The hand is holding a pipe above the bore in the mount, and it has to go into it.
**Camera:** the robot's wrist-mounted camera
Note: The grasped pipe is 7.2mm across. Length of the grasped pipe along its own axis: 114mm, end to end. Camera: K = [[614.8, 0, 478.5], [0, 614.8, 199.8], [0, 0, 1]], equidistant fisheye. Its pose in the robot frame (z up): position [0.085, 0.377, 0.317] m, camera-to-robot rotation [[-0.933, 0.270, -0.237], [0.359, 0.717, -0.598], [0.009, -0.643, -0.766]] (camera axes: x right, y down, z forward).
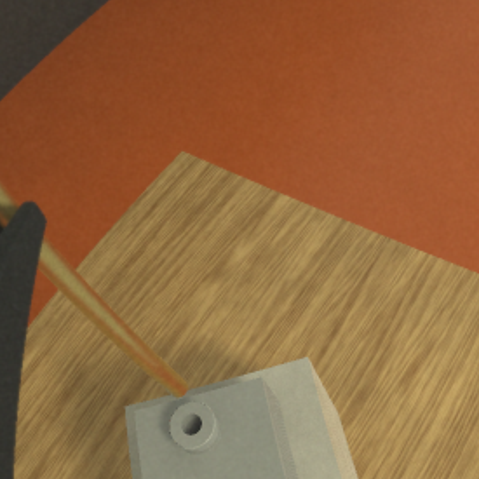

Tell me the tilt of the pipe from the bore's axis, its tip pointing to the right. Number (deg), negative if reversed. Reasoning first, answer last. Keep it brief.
Tip at (179, 388)
50 mm back along its center line: (101, 315)
If it were straight, that would be at (113, 316)
The difference has a component of 11.7 px to the left
At about 2.76 px/mm, that's 11.7 / 2.76 = 4.2 mm
Its tail end leans asin(4.2 / 50) = 5° that way, so its tip points to the right
Final answer: 5
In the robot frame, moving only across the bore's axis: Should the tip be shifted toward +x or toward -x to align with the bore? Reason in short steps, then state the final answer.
Move to the right ≈ -12.5 mm, along [-0.93, 0.36, 0.00]
Move toward the bottom of the picture ≈ 0.0 mm, along [0.36, 0.93, 0.00]
x: -12.5 × -0.93 + 0.0 × 0.36 = 11.6 mm
Final answer: +x
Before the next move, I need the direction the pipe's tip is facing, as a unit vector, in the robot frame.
[-0.08, 0.03, -1.00]
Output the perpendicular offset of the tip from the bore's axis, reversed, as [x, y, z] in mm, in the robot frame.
[11.6, -4.5, 0.0]
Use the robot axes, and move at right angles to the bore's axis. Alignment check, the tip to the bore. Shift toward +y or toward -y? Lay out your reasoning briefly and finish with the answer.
Move to the right ≈ -12.5 mm, along [-0.93, 0.36, 0.00]
Move toward the bottom of the picture ≈ 0.0 mm, along [0.36, 0.93, 0.00]
y: -12.5 × 0.36 + 0.0 × 0.93 = -4.5 mm
Final answer: -y
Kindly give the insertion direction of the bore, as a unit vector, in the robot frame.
[0.00, 0.00, -1.00]
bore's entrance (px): (191, 424)
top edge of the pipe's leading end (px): (181, 379)
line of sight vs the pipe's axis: 38 deg
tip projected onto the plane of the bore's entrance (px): (218, 427)
